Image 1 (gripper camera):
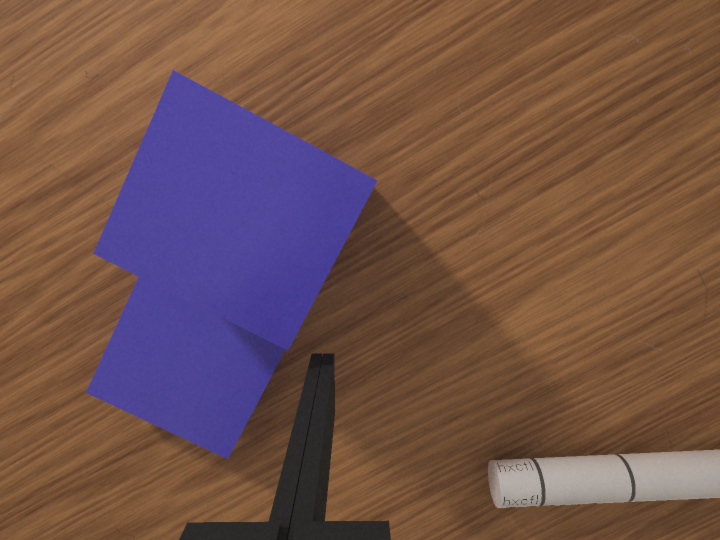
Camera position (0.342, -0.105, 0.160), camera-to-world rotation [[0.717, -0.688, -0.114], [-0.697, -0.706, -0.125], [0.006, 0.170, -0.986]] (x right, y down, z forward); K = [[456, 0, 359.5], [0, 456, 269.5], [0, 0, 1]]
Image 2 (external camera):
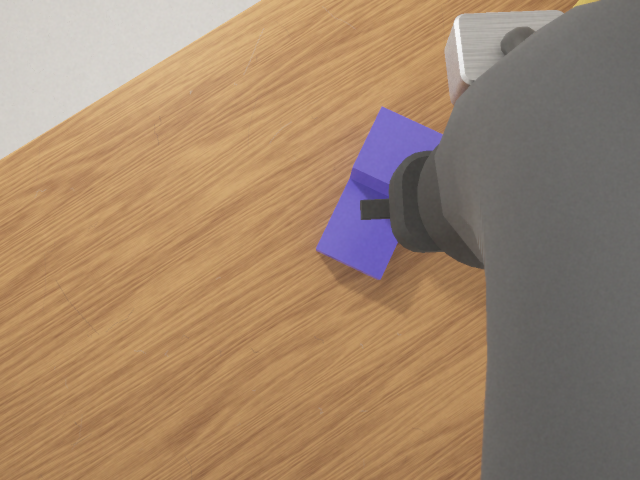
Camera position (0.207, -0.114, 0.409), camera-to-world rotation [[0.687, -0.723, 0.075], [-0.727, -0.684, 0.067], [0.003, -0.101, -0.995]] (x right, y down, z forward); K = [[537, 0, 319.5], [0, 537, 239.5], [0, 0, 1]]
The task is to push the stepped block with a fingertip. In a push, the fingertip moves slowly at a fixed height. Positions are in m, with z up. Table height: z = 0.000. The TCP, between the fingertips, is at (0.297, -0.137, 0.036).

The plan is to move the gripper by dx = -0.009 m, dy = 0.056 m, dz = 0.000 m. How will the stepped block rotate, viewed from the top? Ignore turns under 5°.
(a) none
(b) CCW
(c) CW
a

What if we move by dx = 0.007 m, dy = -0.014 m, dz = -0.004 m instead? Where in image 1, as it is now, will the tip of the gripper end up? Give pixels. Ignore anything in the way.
(373, 392)
